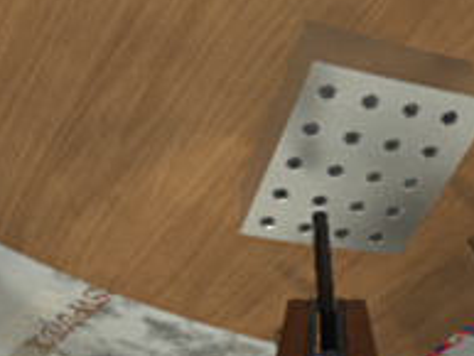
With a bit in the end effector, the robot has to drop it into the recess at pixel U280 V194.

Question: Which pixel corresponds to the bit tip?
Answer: (319, 215)

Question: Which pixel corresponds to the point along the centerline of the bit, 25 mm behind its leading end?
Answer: (323, 270)

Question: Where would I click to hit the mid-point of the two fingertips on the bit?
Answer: (326, 304)

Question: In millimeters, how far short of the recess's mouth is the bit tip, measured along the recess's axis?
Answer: 13.6 mm

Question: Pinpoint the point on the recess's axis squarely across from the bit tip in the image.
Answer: (283, 221)

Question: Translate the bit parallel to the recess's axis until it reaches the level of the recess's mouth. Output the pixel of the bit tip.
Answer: (315, 188)

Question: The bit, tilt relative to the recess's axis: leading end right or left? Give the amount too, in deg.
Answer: 3.6° right

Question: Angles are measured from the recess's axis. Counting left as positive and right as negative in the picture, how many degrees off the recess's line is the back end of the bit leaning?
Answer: 3.6°

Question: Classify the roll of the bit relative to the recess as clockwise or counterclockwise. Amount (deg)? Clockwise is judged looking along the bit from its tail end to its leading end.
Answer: Unclear from this view: somewhere between 24.0° clockwise and 26.0° counterclockwise. A closer look or another angle would help.

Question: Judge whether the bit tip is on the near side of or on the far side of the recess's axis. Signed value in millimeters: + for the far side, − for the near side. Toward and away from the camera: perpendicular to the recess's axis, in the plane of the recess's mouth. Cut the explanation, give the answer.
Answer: -1.4

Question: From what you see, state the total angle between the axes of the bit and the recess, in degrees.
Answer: 3.8
